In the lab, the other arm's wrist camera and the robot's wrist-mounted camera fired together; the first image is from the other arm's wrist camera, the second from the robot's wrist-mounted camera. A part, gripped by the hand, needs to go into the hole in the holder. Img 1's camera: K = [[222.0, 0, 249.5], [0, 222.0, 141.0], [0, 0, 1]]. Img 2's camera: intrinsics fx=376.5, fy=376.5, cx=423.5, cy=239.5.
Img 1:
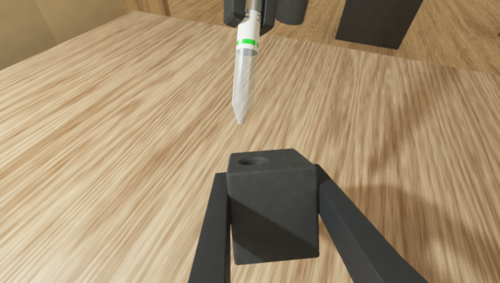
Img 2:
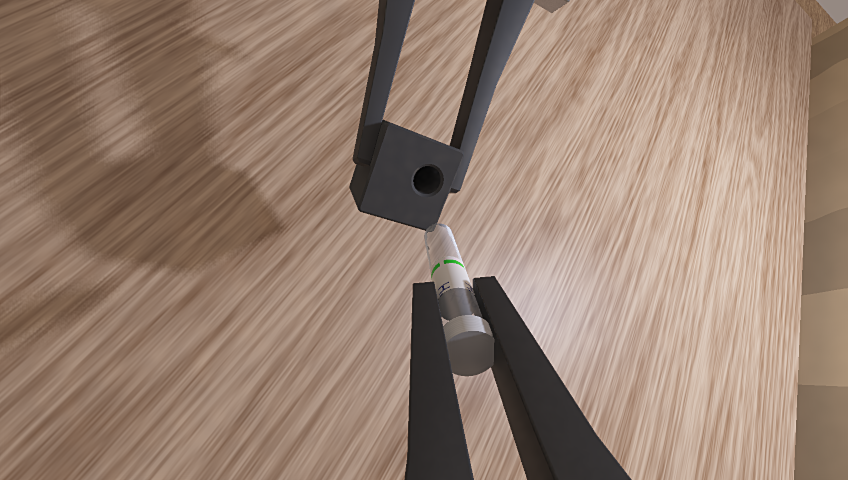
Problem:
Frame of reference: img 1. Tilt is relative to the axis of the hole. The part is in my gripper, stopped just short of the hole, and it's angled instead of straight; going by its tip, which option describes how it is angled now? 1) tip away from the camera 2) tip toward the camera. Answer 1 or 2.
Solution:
2
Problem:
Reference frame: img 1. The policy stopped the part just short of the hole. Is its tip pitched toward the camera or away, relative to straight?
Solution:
Its tip is pitched toward the camera.
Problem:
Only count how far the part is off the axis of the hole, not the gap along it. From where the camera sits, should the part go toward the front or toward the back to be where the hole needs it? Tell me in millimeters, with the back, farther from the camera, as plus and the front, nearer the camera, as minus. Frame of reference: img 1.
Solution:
-15.5 mm
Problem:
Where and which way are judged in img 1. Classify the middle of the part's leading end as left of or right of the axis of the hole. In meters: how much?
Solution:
Left, 0.0051 m
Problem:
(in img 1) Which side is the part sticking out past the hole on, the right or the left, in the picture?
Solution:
left
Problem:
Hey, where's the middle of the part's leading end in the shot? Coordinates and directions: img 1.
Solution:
[240, 124]
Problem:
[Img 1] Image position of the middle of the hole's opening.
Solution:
[253, 160]
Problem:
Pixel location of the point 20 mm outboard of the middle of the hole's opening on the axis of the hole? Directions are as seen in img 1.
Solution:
[250, 119]
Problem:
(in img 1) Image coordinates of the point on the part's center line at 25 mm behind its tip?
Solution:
[244, 78]
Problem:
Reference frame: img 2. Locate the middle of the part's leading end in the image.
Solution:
[435, 226]
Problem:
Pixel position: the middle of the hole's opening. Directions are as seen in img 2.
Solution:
[427, 180]
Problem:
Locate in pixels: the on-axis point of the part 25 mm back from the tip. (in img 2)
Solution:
[442, 252]
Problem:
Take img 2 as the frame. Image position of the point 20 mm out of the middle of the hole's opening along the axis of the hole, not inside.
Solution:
[441, 191]
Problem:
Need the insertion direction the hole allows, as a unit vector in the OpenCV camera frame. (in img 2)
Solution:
[-0.27, -0.36, 0.89]
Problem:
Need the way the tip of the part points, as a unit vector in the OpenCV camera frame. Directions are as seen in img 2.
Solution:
[-0.08, -0.42, 0.91]
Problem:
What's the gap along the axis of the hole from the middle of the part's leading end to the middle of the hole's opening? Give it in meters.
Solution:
0.0168 m
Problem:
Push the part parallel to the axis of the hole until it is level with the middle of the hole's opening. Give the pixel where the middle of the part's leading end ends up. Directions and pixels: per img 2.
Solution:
[424, 215]
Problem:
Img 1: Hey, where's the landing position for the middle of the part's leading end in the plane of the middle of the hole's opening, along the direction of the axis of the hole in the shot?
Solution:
[243, 154]
